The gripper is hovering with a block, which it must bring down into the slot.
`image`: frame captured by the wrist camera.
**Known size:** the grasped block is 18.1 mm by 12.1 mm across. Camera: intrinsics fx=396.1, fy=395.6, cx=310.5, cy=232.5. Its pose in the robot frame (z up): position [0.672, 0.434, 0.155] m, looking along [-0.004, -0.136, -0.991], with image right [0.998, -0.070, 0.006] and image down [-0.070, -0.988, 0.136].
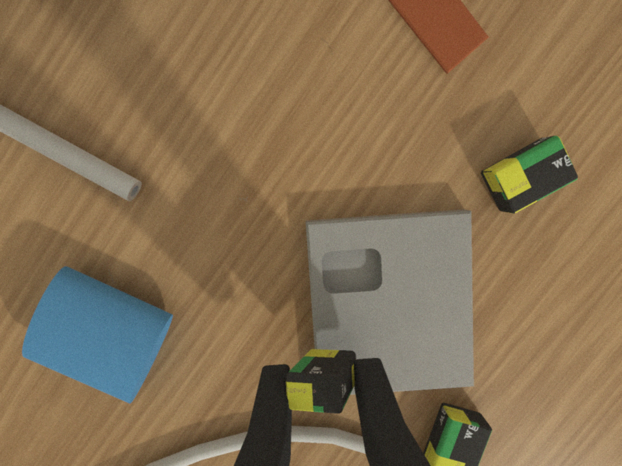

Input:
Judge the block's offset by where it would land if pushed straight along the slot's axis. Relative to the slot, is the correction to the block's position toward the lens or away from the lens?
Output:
Toward the lens
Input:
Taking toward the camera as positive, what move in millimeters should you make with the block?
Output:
31.5 mm
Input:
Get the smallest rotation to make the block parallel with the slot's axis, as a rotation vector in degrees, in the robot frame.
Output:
[8, 17, 0]
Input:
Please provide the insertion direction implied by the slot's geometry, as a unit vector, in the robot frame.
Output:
[0.00, 0.00, -1.00]
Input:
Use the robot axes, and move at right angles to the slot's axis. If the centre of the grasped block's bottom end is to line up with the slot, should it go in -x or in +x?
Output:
+x
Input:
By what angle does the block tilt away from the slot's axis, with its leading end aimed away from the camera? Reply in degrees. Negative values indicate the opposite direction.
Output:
11
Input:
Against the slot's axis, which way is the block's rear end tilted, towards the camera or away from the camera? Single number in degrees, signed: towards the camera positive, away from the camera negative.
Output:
11
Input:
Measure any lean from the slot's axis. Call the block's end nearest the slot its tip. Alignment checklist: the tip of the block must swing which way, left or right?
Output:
left
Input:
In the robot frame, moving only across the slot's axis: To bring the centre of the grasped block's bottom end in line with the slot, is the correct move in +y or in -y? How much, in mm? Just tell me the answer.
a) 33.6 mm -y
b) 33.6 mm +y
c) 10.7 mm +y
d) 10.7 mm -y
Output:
b
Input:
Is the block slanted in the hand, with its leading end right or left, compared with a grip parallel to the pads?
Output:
Right
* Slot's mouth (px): [352, 271]
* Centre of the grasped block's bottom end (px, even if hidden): [332, 365]
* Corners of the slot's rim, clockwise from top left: [321, 252], [380, 247], [382, 290], [323, 294]
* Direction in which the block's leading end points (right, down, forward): [0.29, -0.01, 0.96]
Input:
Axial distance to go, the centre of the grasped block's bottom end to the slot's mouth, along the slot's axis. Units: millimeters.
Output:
Unclear from nearly end-on: about 3 to 19 mm. A look from the side would help.
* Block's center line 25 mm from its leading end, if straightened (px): [337, 403]
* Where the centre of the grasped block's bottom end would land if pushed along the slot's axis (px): [331, 356]
